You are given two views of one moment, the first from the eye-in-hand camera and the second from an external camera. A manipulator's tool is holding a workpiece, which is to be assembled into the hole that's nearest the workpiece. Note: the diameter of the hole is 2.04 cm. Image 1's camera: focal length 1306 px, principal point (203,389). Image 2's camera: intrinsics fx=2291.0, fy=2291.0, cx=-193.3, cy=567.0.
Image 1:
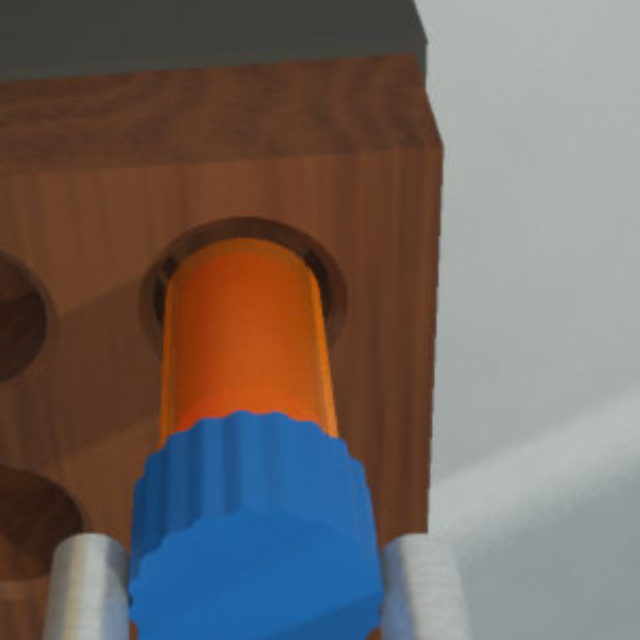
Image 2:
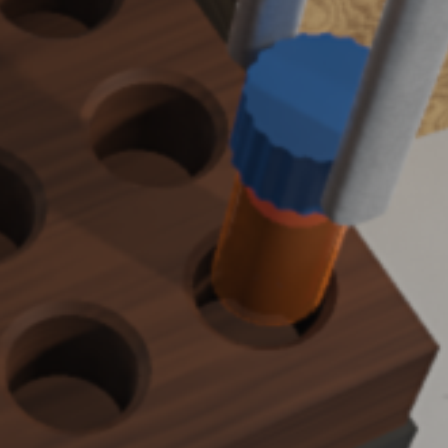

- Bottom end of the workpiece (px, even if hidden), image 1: (242,300)
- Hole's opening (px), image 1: (243,308)
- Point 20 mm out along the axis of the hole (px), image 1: (247,419)
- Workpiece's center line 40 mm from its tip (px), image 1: (253,552)
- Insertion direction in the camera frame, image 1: [0.00, -0.61, 0.79]
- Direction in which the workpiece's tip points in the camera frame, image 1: [0.00, -0.61, 0.79]
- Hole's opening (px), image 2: (260,284)
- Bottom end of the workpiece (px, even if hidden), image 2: (267,280)
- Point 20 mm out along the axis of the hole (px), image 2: (282,210)
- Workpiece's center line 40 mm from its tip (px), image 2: (315,123)
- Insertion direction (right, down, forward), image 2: [0.02, 0.43, 0.90]
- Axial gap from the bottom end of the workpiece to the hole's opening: 0.2 mm
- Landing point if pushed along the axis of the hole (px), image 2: (266,281)
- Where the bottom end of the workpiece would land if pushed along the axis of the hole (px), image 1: (242,299)

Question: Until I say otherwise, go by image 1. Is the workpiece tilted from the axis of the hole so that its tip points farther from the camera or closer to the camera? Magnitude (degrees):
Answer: 0°

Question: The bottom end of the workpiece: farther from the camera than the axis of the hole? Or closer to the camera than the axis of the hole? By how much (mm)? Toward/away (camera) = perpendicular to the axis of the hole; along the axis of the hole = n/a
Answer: Closer, 1.2 mm

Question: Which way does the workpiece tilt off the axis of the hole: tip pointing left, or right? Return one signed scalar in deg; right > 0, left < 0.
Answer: 0

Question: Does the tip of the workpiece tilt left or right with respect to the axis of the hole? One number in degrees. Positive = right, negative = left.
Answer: 0
